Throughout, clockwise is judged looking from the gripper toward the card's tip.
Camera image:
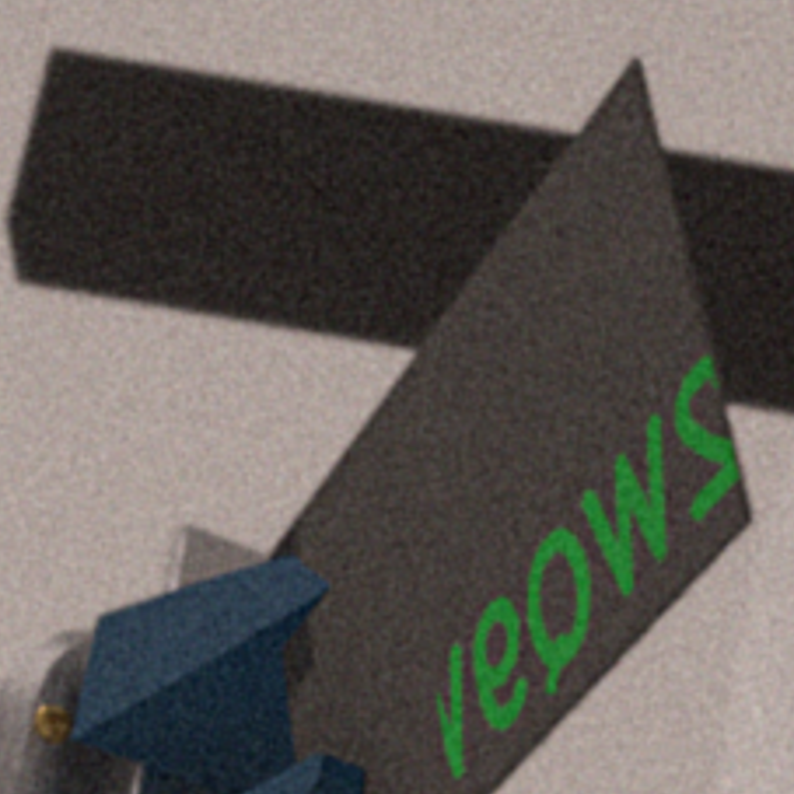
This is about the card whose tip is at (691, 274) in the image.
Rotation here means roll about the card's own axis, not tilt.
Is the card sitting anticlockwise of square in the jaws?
No
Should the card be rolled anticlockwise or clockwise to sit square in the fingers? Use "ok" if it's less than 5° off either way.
Anticlockwise
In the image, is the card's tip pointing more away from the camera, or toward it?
Toward
